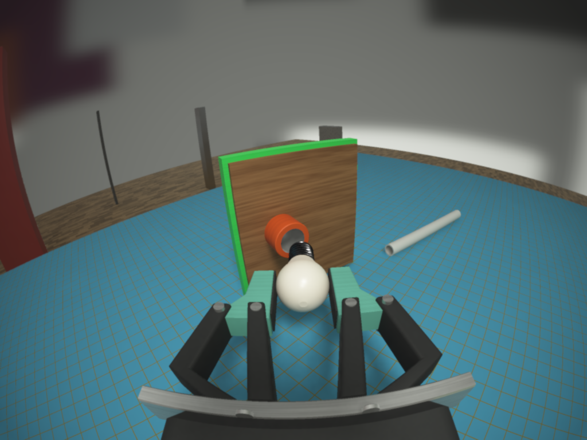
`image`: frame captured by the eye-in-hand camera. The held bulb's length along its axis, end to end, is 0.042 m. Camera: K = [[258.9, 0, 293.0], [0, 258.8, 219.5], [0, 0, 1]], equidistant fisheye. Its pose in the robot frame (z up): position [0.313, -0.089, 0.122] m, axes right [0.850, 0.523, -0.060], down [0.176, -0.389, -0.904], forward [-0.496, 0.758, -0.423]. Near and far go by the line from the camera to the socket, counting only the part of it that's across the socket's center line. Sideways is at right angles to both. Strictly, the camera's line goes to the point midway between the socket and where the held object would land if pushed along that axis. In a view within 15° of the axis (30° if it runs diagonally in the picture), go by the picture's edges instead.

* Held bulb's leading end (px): [301, 251]
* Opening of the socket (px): [292, 241]
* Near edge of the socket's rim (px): [284, 234]
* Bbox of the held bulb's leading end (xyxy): [289, 241, 312, 260]
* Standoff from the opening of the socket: 3 mm
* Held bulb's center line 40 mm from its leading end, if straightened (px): [345, 288]
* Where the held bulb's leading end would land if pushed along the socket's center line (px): [298, 248]
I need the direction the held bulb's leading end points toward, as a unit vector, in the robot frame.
[-0.52, 0.85, 0.03]
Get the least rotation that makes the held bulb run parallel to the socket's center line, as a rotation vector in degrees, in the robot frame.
[-1, -1, 29]
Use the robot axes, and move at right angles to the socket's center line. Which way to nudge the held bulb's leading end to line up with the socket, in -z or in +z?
+z
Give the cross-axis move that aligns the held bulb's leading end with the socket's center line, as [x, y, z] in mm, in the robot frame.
[-1.5, -2.6, 6.0]
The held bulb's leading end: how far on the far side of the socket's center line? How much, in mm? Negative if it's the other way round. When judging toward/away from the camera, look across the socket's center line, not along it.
7
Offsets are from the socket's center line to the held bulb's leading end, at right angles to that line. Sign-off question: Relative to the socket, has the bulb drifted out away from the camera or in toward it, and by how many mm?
Out away from the camera, 7 mm
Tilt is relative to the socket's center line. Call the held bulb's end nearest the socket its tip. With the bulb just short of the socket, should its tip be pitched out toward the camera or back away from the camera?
Out toward the camera
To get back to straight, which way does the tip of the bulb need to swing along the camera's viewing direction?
Toward the camera
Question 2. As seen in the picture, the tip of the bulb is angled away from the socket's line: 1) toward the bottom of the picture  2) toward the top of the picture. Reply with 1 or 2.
2
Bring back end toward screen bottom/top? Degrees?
Toward screen top, 24°
